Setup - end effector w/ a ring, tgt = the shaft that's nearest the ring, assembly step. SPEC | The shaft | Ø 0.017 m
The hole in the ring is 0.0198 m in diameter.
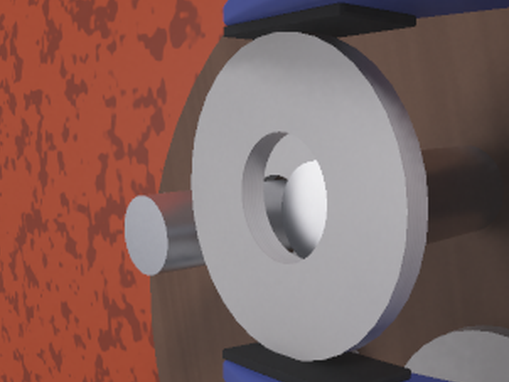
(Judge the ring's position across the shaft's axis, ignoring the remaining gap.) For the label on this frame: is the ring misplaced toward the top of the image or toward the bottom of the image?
Top
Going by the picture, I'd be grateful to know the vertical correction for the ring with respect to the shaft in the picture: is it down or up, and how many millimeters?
Down, 3.4 mm
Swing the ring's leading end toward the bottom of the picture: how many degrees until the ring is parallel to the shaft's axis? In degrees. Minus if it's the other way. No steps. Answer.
-0.9
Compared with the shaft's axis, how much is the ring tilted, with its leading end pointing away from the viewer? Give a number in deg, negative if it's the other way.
-2.9
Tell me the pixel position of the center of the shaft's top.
(318, 215)
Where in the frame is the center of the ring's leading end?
(303, 195)
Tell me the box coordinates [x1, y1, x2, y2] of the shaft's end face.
[281, 160, 359, 269]
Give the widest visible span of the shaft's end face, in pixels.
109 px
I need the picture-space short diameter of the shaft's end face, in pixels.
76 px
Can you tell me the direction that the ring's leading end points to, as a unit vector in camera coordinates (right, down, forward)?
[0.83, -0.05, 0.56]
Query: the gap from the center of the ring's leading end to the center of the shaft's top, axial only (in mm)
3.0 mm
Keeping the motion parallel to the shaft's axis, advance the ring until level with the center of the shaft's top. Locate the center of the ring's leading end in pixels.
(317, 193)
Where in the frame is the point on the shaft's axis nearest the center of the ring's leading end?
(304, 217)
